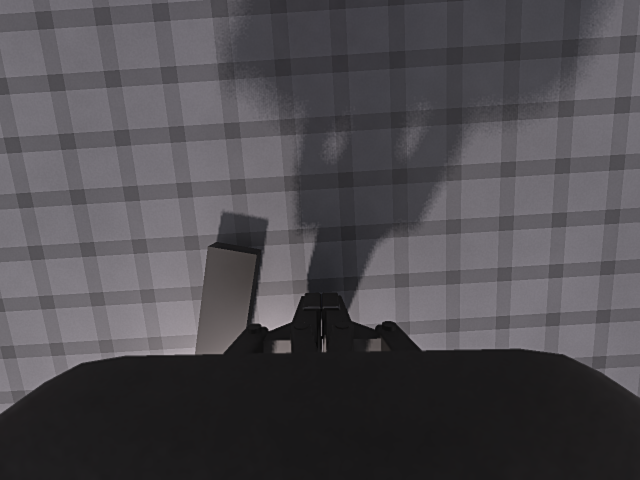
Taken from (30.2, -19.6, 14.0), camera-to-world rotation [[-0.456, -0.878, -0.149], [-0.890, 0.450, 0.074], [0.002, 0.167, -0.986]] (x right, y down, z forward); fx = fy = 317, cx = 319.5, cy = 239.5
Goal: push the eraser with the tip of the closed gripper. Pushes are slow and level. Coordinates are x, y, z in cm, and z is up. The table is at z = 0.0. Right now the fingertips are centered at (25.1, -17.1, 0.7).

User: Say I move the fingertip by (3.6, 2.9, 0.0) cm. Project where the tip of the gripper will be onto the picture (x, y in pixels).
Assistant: (224, 278)

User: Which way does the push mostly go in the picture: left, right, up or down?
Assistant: left

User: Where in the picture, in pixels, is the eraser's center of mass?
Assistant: (228, 303)

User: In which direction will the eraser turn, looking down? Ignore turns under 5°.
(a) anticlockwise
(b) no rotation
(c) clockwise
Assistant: a
